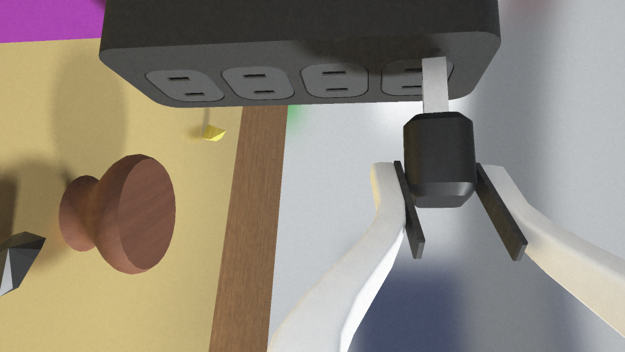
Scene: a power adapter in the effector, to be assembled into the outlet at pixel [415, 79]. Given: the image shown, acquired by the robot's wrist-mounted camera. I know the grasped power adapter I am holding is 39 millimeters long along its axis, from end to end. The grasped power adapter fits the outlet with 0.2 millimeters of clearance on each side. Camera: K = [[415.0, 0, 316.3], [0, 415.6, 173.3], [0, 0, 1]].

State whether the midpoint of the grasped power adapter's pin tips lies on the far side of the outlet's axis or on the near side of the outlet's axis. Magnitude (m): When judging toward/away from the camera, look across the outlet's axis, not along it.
Near side, 0.011 m
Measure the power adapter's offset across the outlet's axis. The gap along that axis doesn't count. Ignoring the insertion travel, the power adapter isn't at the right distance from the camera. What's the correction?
Move it farther from the camera.
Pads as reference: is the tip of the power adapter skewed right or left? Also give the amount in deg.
Right, 0.1 degrees
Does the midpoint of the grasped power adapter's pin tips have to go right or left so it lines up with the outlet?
Left
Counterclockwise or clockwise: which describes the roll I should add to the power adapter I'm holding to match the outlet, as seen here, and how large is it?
Clockwise, 6.4°.
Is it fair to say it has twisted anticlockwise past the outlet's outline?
Yes
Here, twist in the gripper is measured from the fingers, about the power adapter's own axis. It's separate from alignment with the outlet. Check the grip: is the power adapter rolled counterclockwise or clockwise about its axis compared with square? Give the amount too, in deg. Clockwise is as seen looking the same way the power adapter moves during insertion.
Counterclockwise, 14.7 degrees
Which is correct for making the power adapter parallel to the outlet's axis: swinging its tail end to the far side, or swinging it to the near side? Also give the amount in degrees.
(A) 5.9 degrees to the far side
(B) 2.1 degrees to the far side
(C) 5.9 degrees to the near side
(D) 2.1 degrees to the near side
B
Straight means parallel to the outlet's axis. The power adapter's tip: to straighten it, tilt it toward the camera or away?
Toward, by 2.1°.
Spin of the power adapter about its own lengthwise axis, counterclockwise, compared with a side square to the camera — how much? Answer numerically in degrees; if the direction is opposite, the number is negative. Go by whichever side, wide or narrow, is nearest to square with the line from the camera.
-3.2
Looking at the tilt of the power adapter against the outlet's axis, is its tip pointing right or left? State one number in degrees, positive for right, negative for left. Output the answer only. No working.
-0.3
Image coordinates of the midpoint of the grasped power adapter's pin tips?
(432, 68)
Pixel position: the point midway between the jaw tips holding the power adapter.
(434, 169)
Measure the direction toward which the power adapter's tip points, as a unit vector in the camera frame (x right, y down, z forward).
[0.02, -0.97, 0.24]
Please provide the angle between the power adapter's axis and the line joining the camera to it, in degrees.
62.4 degrees
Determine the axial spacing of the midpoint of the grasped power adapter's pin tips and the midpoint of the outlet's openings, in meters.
0.002 m
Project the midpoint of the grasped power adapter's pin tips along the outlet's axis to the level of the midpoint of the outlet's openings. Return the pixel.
(432, 62)
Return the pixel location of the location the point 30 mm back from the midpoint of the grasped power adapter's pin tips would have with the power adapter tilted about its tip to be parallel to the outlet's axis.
(437, 169)
